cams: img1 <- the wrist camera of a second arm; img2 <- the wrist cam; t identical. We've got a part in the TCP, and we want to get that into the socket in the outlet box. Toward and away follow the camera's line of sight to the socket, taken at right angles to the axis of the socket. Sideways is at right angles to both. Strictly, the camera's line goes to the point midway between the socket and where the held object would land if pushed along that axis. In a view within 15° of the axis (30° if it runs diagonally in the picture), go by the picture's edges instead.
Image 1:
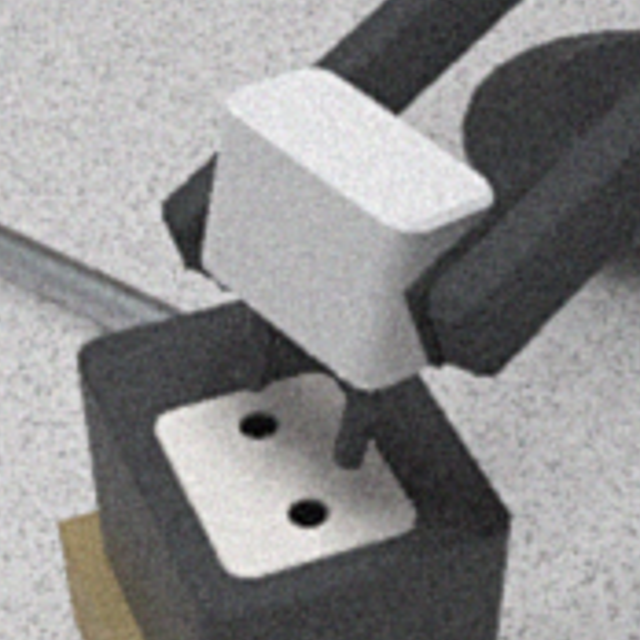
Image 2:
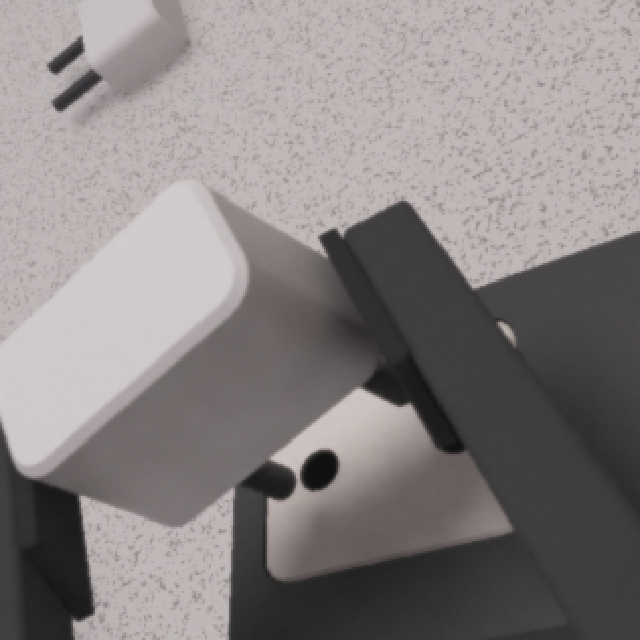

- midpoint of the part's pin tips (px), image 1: [298, 423]
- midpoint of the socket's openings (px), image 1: [282, 468]
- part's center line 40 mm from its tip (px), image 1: [356, 158]
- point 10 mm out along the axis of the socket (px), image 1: [281, 414]
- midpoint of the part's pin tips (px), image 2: [342, 438]
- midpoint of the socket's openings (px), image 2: [385, 451]
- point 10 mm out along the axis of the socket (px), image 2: [337, 413]
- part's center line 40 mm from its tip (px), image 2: [117, 333]
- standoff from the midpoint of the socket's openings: 8.1 mm
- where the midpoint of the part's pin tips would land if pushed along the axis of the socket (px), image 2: [381, 468]
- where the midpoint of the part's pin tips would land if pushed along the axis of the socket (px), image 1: [299, 467]
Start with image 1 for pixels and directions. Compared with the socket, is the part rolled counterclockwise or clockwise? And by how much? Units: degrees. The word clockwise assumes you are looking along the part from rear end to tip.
counterclockwise, 22 degrees
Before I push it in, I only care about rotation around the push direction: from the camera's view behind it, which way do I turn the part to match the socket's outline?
Clockwise
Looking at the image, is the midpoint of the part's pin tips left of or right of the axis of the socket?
right
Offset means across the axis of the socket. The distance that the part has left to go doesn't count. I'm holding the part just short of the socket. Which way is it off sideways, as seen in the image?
Right.
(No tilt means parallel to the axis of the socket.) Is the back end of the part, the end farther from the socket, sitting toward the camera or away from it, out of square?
Away from it
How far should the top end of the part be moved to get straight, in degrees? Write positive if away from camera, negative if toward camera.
-4°
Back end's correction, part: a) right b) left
b
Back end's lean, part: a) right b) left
a
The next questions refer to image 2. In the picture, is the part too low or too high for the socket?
It's too low in the picture.
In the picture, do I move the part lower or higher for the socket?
Move it higher in the picture.
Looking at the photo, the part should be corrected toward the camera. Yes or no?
No
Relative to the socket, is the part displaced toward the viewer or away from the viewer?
Toward the viewer
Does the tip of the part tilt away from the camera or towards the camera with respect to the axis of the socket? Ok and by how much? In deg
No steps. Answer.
away, 8 degrees
